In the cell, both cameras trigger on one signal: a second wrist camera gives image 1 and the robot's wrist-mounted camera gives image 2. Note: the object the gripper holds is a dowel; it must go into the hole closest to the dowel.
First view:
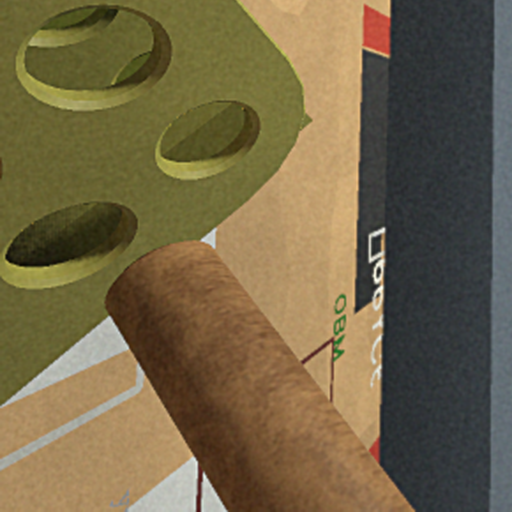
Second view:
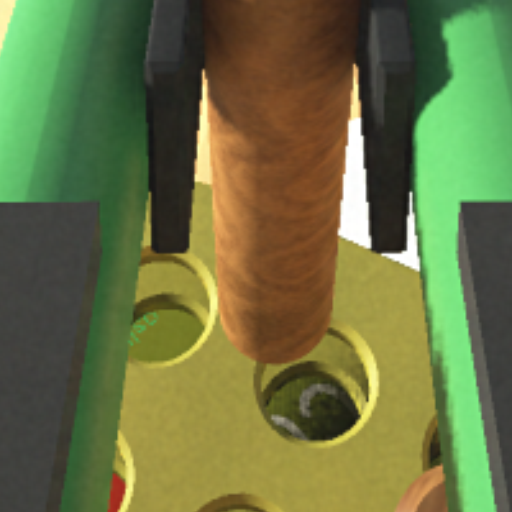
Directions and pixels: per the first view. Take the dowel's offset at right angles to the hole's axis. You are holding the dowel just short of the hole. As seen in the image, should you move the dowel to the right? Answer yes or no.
No

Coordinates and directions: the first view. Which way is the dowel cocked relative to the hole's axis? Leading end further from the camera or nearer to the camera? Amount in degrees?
nearer, 1 degree
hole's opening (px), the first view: [73, 245]
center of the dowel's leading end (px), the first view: [159, 271]
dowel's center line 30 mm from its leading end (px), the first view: [290, 463]
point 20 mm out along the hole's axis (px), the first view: [139, 357]
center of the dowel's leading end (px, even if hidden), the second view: [275, 309]
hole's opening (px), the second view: [316, 379]
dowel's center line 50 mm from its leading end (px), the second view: [279, 68]
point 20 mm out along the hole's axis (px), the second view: [320, 312]
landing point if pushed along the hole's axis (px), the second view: [275, 347]
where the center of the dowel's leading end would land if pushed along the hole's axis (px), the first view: [122, 216]

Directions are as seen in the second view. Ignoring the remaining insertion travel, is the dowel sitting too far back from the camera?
Yes.

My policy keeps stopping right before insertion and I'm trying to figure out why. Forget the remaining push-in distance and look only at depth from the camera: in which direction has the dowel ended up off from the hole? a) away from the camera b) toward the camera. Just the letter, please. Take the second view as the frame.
a

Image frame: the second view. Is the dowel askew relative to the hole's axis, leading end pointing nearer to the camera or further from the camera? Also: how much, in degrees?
nearer, 1 degree

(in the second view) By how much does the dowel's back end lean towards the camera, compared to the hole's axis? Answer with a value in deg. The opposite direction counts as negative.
-1
